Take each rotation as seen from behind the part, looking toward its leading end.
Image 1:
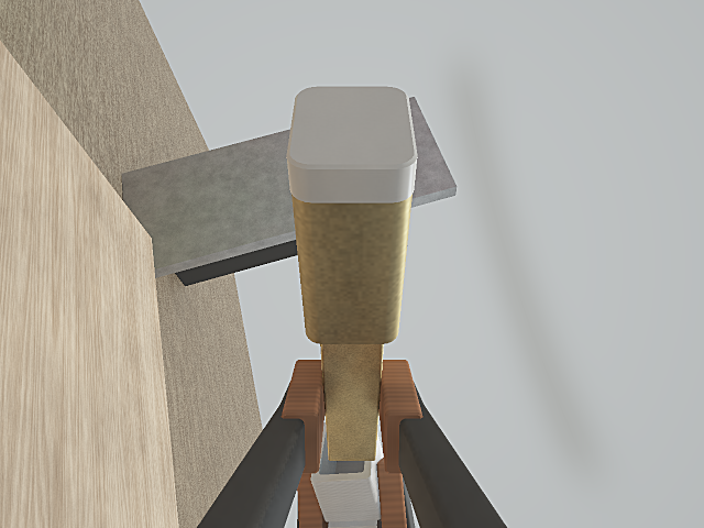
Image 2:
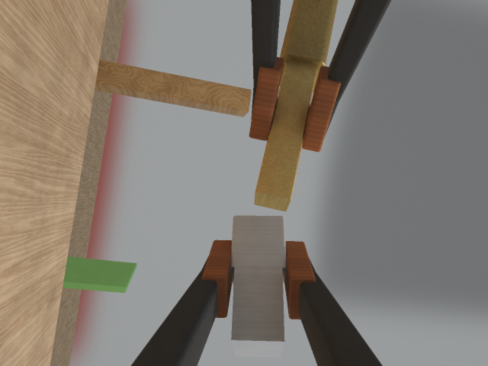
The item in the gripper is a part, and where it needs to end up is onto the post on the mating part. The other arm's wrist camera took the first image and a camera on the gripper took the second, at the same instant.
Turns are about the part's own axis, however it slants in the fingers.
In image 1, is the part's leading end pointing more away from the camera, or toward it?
toward
